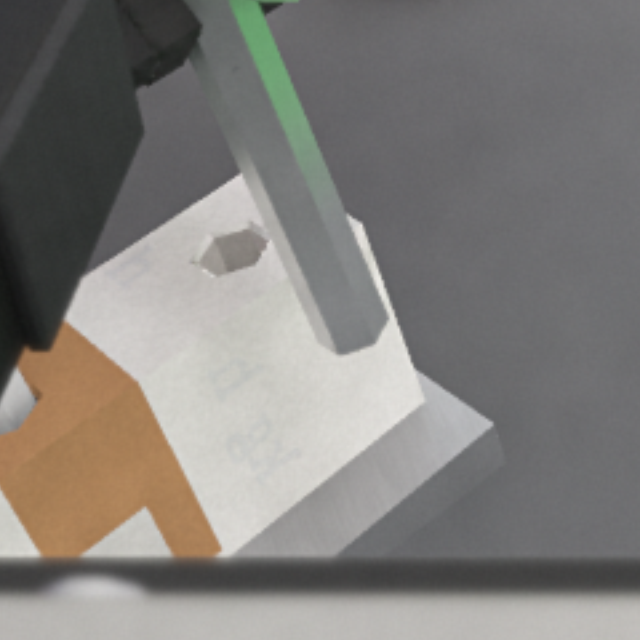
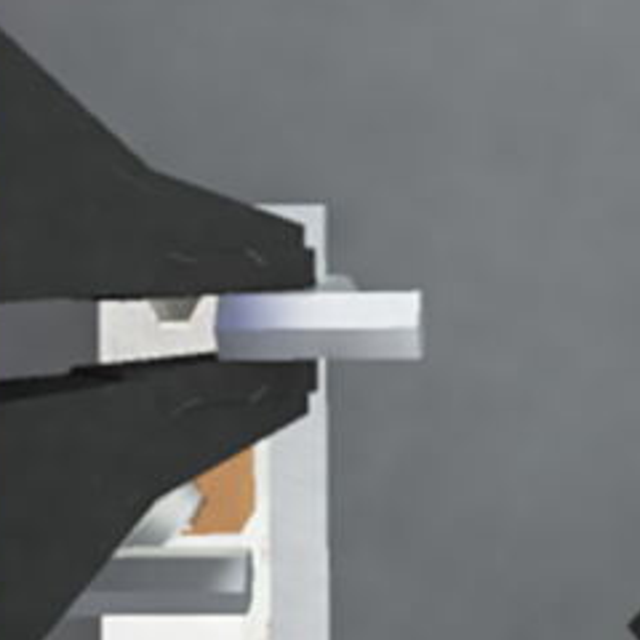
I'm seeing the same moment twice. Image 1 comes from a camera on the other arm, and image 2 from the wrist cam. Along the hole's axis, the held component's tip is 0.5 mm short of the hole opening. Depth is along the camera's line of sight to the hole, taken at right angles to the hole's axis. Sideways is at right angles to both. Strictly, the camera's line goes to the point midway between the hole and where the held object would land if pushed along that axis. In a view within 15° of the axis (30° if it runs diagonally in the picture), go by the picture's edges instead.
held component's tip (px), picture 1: [355, 334]
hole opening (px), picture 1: [231, 248]
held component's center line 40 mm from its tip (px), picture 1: [224, 33]
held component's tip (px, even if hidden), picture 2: [336, 298]
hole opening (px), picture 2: [172, 298]
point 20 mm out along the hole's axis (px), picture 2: [141, 306]
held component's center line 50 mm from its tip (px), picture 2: [263, 324]
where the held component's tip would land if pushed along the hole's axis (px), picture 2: [336, 298]
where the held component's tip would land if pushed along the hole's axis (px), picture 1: [356, 336]

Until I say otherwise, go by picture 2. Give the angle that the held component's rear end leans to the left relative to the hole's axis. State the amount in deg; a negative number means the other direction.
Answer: 5

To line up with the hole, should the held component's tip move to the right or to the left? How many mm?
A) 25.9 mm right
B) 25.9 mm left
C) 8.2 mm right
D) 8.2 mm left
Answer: B

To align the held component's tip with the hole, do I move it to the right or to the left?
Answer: left

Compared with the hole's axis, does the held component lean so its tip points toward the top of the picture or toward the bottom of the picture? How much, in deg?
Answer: 0°

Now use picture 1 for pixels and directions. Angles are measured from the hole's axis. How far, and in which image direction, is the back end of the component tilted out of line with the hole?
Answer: 2° to the left

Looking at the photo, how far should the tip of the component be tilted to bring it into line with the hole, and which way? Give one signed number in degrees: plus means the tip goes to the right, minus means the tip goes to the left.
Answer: -2°
